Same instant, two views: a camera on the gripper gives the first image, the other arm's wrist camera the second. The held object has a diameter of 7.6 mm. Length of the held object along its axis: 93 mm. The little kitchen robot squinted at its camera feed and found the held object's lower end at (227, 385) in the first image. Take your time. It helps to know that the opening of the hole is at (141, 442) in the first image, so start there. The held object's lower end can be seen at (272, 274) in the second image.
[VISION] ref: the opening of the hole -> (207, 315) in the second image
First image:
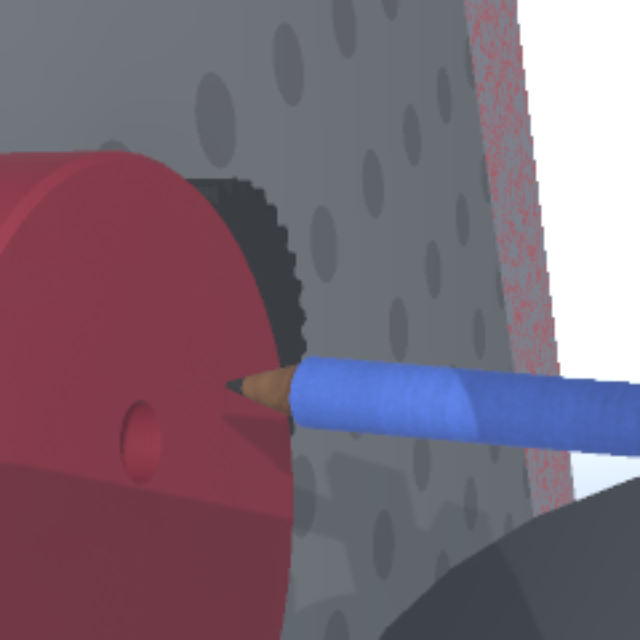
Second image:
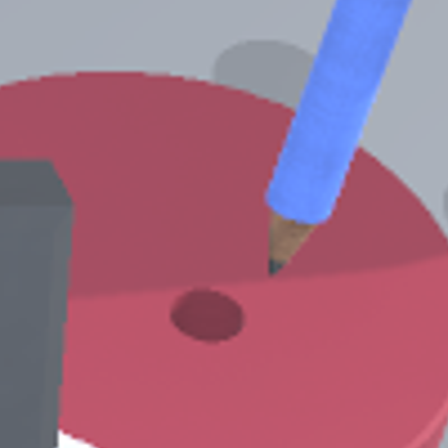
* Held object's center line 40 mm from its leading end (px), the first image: (590, 416)
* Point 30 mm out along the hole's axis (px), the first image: (422, 433)
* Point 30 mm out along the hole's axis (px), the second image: (259, 112)
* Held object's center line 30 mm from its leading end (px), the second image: (360, 36)
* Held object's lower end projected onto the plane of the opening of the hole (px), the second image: (253, 342)
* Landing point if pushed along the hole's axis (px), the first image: (124, 388)
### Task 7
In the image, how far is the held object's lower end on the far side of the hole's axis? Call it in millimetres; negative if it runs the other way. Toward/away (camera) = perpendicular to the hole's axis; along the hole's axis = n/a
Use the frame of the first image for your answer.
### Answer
-3.4
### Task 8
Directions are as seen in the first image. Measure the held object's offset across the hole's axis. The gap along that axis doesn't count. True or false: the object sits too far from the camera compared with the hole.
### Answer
False
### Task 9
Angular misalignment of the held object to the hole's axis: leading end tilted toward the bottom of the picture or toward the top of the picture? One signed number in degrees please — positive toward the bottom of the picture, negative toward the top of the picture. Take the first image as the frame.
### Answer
-6
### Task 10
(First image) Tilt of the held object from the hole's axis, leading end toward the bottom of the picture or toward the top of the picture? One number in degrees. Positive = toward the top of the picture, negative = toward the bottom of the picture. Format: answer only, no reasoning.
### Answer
6
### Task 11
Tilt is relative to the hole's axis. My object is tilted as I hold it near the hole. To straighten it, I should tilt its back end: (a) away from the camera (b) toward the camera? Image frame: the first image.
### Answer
a
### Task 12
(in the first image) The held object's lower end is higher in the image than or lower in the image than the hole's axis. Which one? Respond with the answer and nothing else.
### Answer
Higher
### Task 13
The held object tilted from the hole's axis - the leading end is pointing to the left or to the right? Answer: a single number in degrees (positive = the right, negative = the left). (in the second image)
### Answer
-4
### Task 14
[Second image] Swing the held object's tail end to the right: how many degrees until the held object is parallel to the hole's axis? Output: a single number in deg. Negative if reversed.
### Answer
-4
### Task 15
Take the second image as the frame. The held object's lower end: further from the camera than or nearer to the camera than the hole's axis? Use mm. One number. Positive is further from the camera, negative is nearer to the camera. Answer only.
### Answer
-2.8
